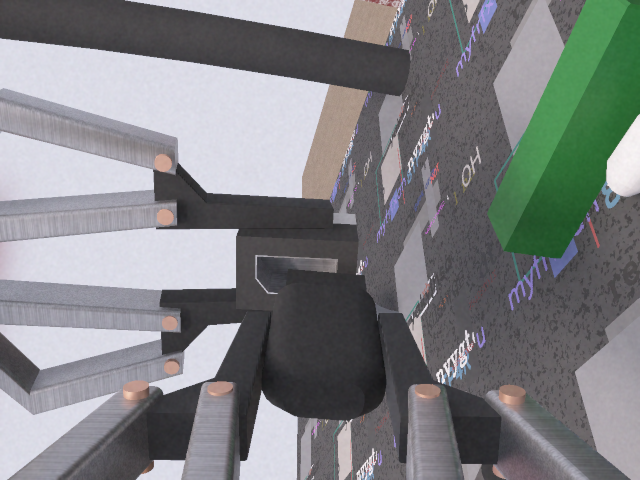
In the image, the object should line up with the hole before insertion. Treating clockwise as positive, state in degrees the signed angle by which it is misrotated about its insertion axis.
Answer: +2°
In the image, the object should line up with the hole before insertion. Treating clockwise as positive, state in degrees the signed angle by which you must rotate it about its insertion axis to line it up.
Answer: -2°
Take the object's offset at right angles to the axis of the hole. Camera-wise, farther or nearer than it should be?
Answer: Farther
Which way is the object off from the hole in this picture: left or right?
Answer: right
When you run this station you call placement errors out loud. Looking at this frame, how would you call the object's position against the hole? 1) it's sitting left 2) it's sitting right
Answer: 2
